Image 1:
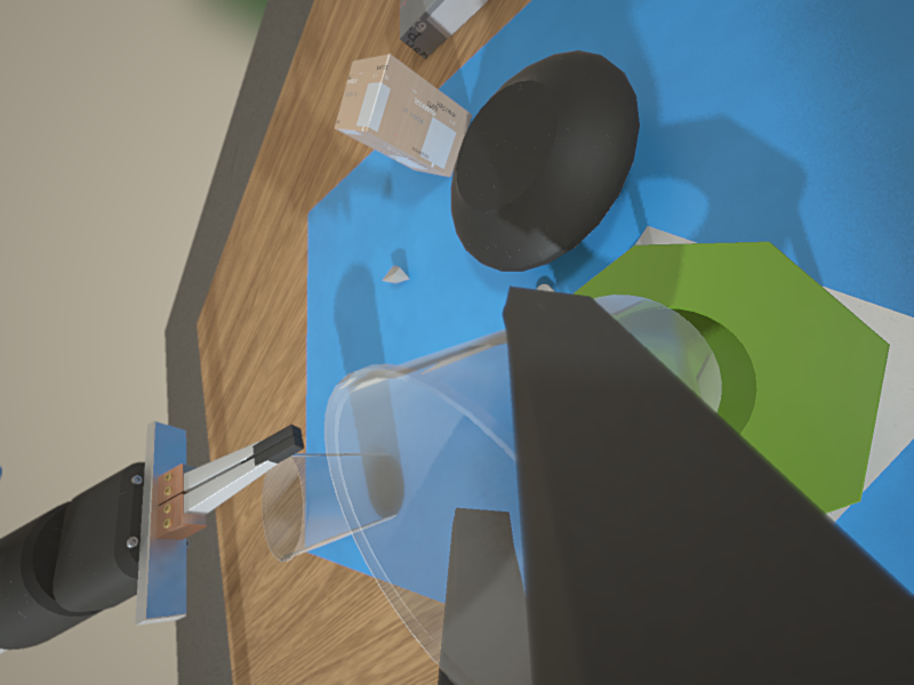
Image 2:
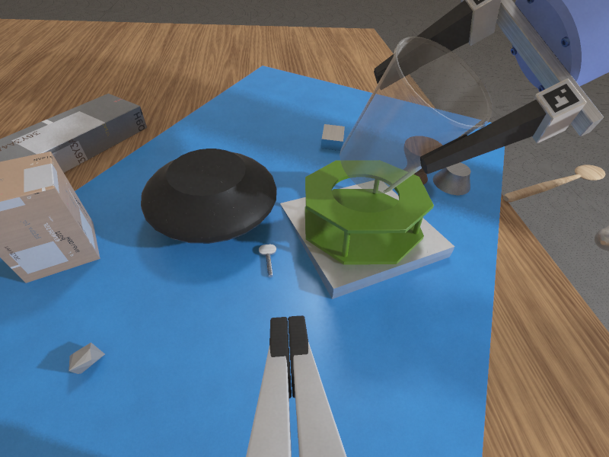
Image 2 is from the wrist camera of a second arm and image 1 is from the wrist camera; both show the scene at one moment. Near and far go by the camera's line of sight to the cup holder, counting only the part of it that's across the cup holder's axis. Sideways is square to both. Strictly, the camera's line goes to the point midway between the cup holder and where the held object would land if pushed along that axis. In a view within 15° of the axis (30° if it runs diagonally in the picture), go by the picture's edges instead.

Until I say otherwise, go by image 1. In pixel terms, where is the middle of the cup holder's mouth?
(656, 382)
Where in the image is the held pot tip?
(623, 375)
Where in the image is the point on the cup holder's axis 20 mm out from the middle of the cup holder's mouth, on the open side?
(640, 375)
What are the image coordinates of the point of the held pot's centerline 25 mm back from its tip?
(588, 407)
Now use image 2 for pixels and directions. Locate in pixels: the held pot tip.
(369, 165)
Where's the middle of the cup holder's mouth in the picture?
(365, 191)
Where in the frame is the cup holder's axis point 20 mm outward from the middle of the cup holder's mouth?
(368, 171)
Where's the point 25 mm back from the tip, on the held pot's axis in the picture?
(387, 145)
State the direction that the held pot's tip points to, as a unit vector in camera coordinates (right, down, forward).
[-0.37, 0.43, 0.82]
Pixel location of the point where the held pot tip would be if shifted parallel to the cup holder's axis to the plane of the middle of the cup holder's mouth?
(365, 193)
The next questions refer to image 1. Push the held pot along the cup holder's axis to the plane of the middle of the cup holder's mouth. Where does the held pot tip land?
(648, 385)
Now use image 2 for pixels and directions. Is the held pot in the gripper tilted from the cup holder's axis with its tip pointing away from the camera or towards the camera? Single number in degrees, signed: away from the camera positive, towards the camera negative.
16
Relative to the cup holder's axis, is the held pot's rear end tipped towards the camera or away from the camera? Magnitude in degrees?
16° towards
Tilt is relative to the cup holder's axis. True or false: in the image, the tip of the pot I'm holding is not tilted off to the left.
False
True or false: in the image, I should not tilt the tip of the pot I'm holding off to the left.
True
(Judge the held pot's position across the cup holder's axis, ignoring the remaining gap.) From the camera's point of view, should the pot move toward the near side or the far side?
Toward the far side.
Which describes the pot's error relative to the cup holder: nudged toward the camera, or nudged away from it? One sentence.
It's nudged toward the camera.
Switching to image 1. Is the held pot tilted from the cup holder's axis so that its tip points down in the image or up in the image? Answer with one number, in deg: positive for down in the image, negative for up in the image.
-29
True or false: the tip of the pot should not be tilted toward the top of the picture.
True
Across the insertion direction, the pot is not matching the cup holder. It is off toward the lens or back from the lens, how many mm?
Back from the lens, 2.1 mm.
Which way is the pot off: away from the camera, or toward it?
away
